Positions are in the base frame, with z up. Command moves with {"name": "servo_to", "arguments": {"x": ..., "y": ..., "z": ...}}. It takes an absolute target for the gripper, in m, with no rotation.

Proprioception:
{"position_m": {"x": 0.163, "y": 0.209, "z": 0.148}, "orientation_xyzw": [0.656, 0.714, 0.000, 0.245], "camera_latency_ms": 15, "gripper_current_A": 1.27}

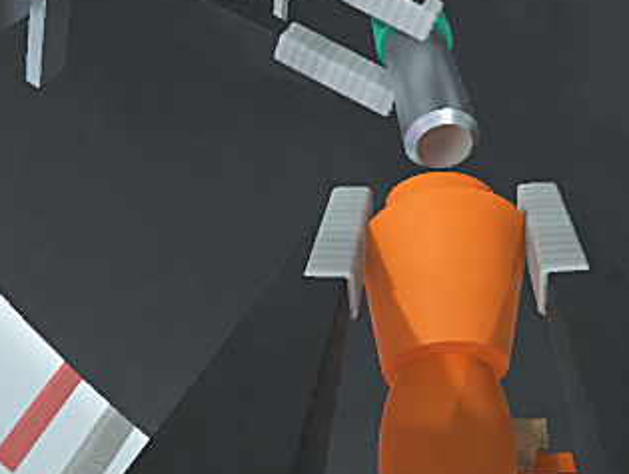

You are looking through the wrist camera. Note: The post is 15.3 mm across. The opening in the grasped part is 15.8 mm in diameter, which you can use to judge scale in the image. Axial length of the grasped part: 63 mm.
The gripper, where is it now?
{"x": 0.163, "y": 0.209, "z": 0.148}

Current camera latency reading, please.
15 ms
